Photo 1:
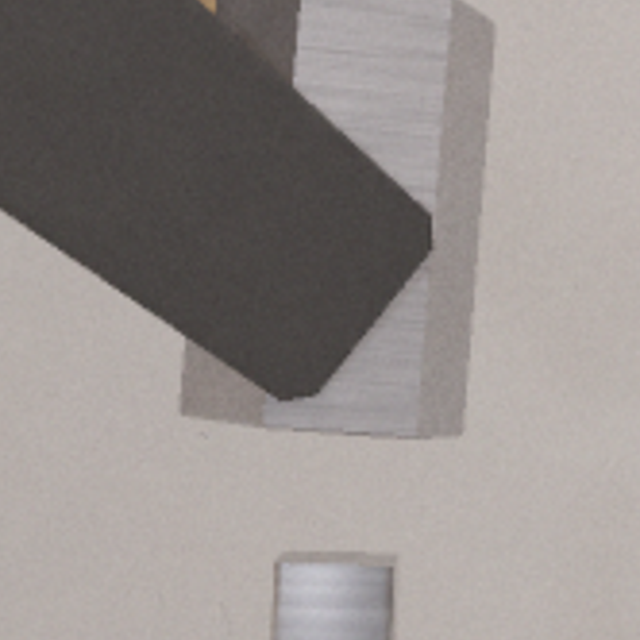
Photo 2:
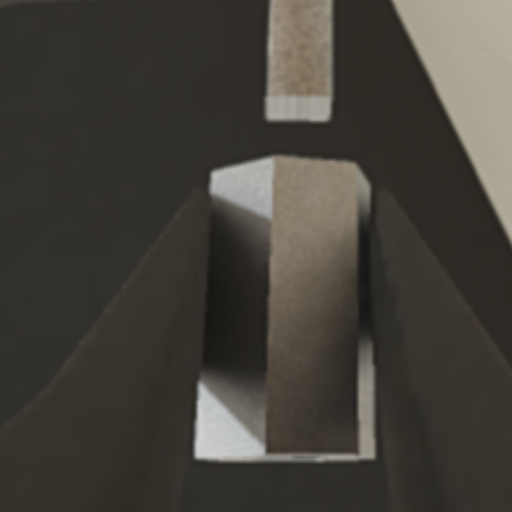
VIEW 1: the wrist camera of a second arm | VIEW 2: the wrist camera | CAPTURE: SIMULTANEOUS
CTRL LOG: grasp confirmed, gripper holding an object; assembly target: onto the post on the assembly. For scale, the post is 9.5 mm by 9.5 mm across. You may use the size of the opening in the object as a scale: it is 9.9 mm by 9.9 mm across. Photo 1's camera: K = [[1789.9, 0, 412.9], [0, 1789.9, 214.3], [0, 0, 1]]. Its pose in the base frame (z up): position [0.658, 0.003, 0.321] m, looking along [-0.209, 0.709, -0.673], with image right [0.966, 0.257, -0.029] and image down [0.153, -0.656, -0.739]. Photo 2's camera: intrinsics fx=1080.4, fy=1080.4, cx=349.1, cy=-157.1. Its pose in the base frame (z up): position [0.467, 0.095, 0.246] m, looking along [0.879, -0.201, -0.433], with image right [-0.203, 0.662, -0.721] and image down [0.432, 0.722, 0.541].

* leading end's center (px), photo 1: (322, 426)
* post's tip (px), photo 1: (338, 558)
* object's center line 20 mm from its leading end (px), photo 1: (343, 182)
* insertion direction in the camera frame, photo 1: [-0.02, 1.00, -0.08]
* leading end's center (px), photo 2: (292, 177)
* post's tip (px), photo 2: (298, 108)
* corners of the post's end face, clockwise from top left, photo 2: (265, 96), (331, 97), (329, 120), (266, 120)
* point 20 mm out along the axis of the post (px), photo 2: (295, 248)
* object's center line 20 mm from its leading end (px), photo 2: (289, 330)
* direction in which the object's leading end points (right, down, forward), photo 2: [-0.01, -0.86, 0.52]
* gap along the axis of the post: 10.6 mm
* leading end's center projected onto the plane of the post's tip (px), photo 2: (294, 105)
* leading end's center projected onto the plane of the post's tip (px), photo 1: (319, 558)
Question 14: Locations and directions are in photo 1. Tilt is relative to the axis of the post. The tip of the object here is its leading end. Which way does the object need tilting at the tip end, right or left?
Right
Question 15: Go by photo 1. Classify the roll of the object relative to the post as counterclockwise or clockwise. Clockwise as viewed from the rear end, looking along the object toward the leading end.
counterclockwise
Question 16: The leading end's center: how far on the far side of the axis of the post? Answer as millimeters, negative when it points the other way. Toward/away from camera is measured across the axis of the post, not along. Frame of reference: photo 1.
-0.5
